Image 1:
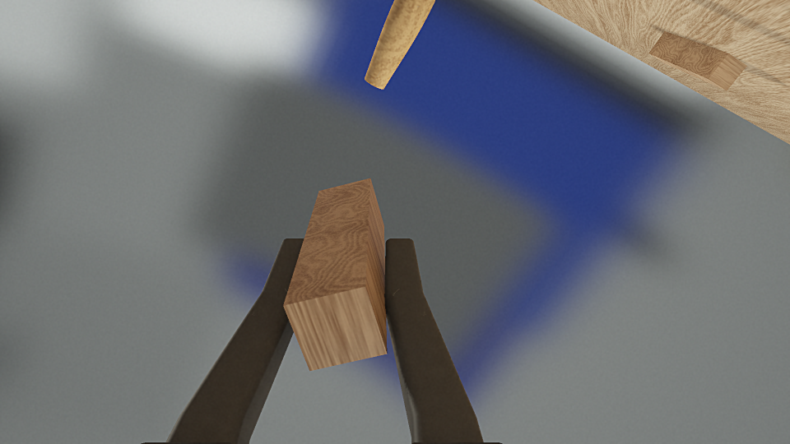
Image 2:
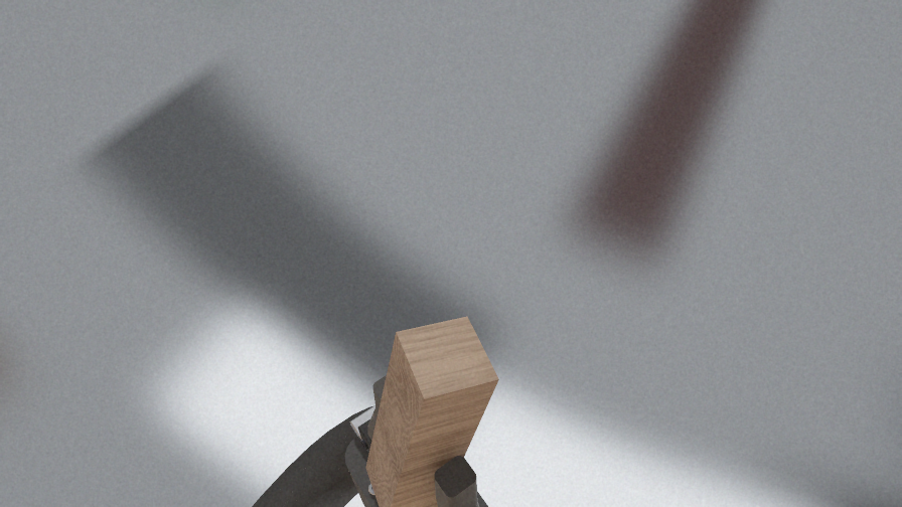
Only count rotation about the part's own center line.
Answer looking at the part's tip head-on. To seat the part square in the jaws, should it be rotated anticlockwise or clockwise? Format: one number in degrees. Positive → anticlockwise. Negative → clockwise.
+14

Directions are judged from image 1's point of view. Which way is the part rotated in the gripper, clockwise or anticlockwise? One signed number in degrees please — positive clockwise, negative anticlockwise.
-14

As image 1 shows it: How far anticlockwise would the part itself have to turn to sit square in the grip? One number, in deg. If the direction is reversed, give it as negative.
-14

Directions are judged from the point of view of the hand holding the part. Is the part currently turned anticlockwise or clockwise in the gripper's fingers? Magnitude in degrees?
Anticlockwise, 14°
